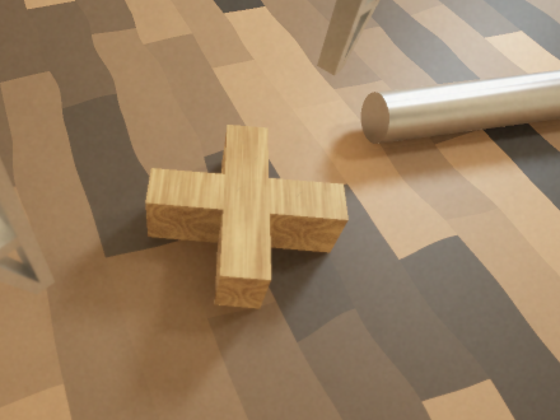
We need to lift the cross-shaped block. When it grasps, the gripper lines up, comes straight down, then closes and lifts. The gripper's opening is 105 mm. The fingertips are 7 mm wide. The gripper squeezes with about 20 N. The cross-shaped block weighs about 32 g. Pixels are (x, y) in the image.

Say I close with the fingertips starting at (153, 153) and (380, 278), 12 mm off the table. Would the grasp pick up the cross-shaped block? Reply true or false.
true
